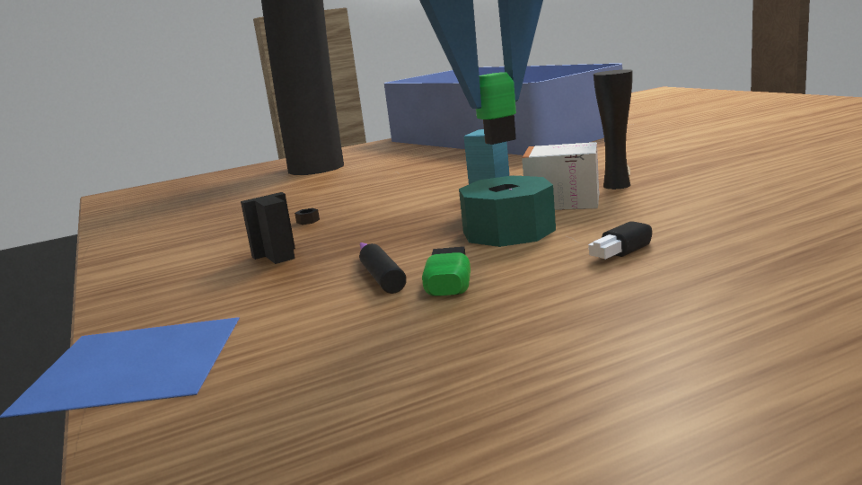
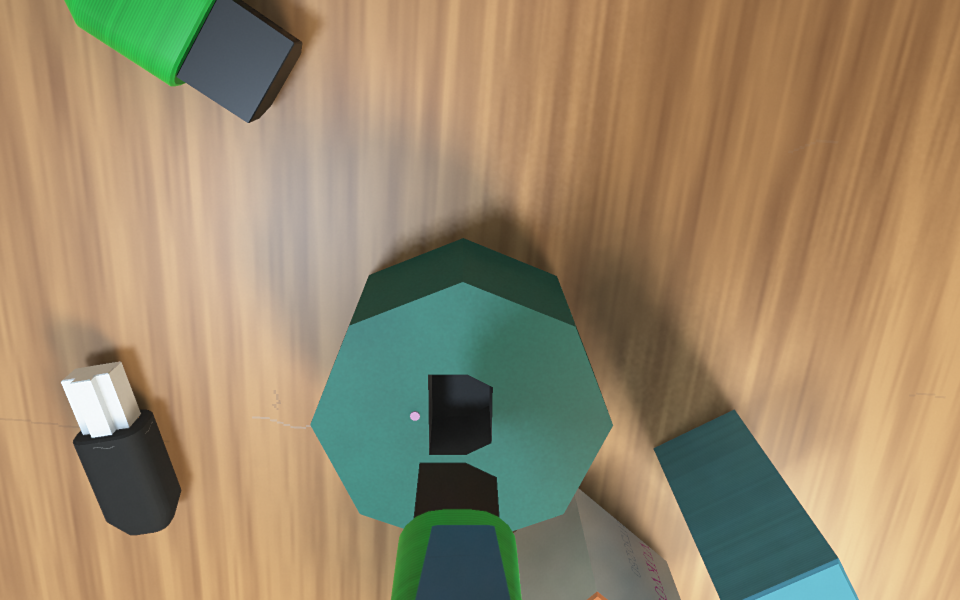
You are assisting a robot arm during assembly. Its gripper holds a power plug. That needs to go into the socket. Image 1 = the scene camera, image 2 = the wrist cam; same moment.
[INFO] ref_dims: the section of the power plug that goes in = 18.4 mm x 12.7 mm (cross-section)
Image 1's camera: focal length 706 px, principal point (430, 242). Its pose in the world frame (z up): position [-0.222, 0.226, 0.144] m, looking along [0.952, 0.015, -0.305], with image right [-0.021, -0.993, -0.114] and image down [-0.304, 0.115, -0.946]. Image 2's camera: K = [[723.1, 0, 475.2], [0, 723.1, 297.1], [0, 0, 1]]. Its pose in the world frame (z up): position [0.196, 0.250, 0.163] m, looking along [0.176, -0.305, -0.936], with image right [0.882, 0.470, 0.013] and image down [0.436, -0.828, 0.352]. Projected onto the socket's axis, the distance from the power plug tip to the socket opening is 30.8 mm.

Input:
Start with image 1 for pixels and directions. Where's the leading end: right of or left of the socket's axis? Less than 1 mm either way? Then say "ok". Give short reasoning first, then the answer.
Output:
Leading end at (498, 141), socket at (502, 187)
Gap along the axis ≈ 30.8 mm
Pushed straight in, it lands at (502, 187)
Its miss has a component of 0.3 px right
Scale that way ≈ 1.53 px/mm
Offset = 0.3 / 1.53 = 0.2 mm
Final answer: ok
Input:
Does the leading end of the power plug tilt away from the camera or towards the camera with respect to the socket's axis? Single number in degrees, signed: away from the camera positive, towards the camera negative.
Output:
0
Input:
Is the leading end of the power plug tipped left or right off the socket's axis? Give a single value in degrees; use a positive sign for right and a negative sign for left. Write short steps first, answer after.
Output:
Leading end at (498, 141)
30 mm back along its center line: (494, 94)
If it were straight, that would be at (494, 94)
The difference has a component of 0.0 px left
At about 1.59 px/mm, that's 0.0 / 1.59 = 0.0 mm
Its tail end leans asin(0.0 / 30) = 0° that way
Final answer: 0
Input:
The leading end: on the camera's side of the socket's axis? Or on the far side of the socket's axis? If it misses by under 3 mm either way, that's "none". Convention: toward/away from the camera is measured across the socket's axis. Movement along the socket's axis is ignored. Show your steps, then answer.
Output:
Image 1: leading end at (498, 141), socket at (502, 187)
Image 2: leading end at (458, 508), socket at (460, 415)
Let g be the gap along the axis, d the offset away from image 1's camera, and s the offset to the right in image 1
s ≈ 0.2 mm
In image 1 it looks 29.9 mm out along the axis: 0.97 g + 0.24 d = 29.9
In image 2 it looks -0.2 mm across the axis (right is positive): 0.84 d - 0.54 s = -0.2
Solving: g = 30.9 mm, d = -0.1 mm
Final answer: none
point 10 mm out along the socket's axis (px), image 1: (501, 172)
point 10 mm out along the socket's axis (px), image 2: (460, 441)
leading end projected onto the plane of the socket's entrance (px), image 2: (459, 416)
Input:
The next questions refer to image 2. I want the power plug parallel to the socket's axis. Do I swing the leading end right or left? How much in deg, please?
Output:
0 degrees
